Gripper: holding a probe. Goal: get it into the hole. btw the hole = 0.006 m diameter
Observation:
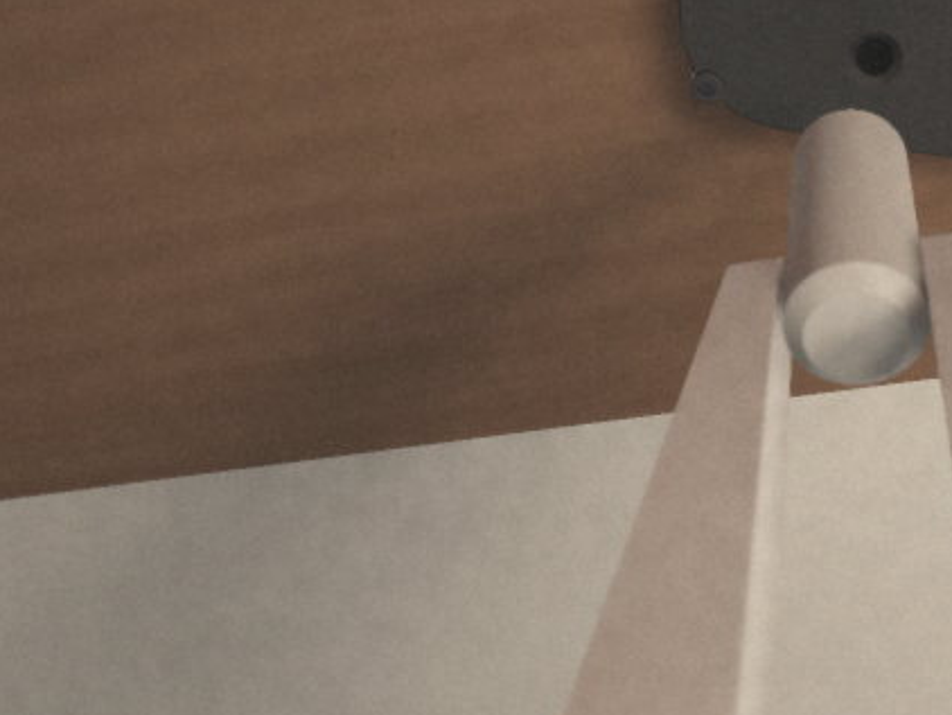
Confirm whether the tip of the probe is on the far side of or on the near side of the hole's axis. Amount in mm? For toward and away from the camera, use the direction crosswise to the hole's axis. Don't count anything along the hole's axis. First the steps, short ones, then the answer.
Leading end at [847, 110], hole at [874, 60]
Gap along the axis ≈ 12.5 mm
Pushed straight in, it lands at [846, 78]
Its miss has a component of 15.7 px to the far side
Scale that way ≈ 6.45 px/mm
Offset = 15.7 / 6.45 = 2.4 mm
Answer: 2.4 mm to the far side

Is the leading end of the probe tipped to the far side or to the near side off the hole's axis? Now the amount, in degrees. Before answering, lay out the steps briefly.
Leading end at [847, 110]
50 mm back along its center line: [856, 310]
If it were straight, that would be at [856, 310]
The difference has a component of 0.0 px to the far side
At about 8.5 px/mm, that's 0.0 / 8.5 = 0.0 mm
Its rear end leans asin(0.0 / 50) = 0° that way
Answer: 0°
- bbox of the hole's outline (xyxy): [854, 40, 894, 79]
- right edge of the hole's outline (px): [894, 58]
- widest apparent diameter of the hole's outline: 40 px
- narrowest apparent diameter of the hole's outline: 38 px
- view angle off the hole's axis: 20°
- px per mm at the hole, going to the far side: 6.5
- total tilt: 0°
